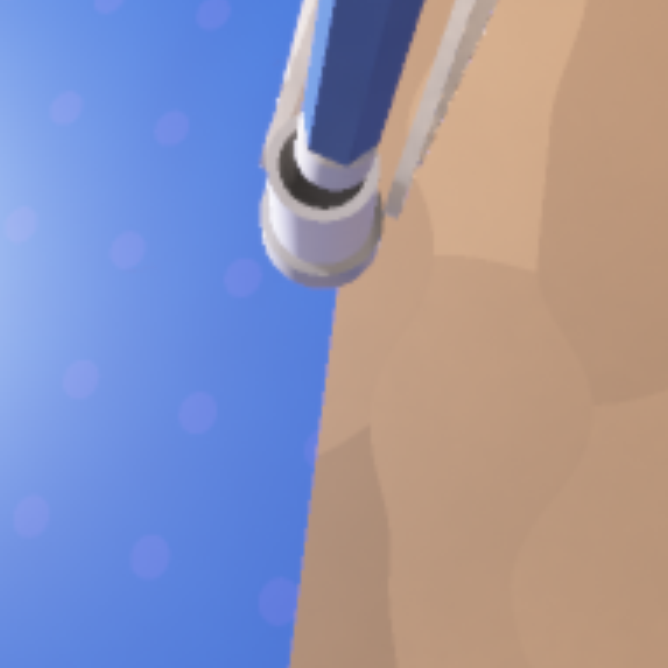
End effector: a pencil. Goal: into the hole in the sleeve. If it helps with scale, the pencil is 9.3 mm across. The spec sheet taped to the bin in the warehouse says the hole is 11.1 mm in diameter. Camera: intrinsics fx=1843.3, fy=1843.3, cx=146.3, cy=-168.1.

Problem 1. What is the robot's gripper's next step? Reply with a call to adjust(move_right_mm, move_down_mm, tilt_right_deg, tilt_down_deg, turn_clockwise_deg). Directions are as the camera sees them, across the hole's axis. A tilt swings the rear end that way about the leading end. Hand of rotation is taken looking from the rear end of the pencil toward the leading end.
adjust(-1.2, -1.6, -3, 0, 0)
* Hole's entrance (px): (323, 164)
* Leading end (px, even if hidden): (334, 153)
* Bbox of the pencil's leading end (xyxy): [303, 122, 365, 183]
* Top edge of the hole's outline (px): (321, 121)
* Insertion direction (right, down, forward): [0.08, 0.39, 0.92]
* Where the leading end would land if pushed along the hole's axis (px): (333, 177)
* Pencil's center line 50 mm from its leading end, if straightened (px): (340, 27)
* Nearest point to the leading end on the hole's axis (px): (323, 139)
